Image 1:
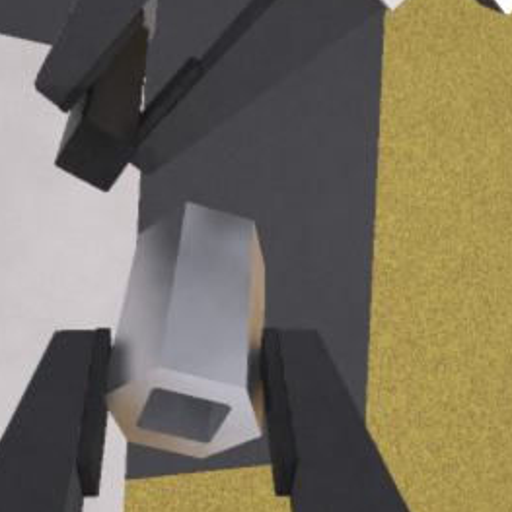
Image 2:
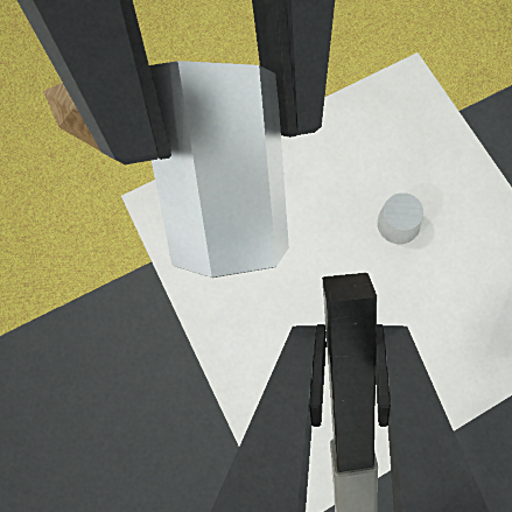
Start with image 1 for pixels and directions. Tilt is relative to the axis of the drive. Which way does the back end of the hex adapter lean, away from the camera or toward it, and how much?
Away from the camera, 6 degrees.
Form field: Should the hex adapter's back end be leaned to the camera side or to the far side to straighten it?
The back end should be leaned 6° to the camera side.
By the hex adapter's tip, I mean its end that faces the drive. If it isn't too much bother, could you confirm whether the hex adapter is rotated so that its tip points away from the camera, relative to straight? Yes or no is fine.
No
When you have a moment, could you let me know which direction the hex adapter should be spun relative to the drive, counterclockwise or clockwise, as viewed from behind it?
Clockwise
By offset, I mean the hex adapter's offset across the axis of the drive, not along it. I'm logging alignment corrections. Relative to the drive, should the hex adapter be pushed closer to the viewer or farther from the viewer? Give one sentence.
It should be pushed closer to the viewer.
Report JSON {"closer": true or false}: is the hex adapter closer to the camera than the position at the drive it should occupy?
{"closer": false}
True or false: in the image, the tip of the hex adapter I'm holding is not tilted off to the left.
True
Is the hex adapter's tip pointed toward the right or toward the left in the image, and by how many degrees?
Toward the right, 6°
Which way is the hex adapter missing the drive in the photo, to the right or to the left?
It's missing it to the right.
